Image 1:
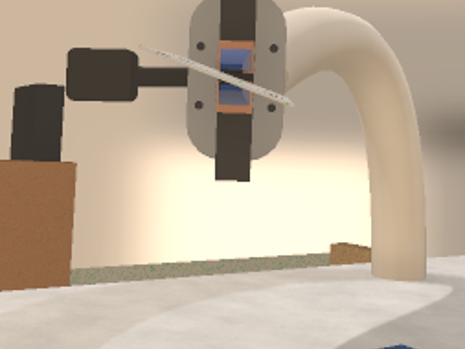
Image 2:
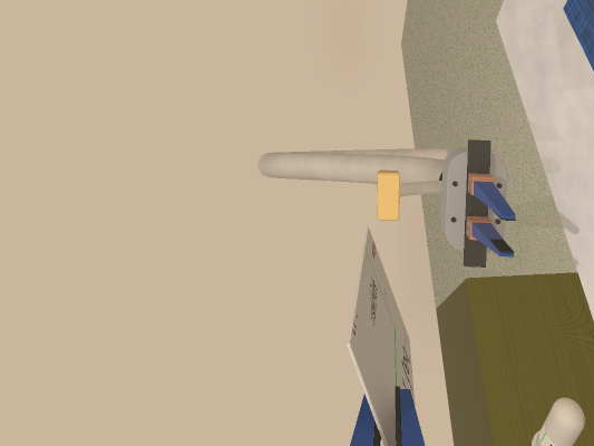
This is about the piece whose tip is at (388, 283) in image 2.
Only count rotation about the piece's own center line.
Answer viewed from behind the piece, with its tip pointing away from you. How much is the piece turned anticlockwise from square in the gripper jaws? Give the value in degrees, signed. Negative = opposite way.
19

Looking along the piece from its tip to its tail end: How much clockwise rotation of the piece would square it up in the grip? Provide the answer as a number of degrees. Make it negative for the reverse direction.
-19
